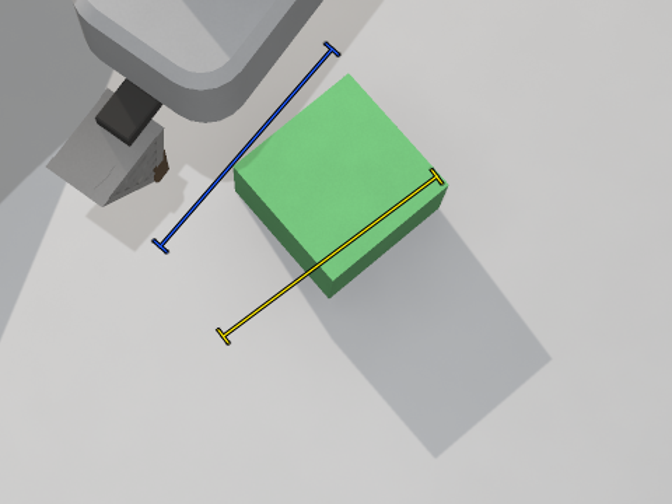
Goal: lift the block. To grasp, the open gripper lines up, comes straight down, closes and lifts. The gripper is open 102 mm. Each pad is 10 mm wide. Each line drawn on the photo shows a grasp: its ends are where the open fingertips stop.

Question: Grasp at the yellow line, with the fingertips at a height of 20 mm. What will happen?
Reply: It's held firmly, and lifts cleanly.
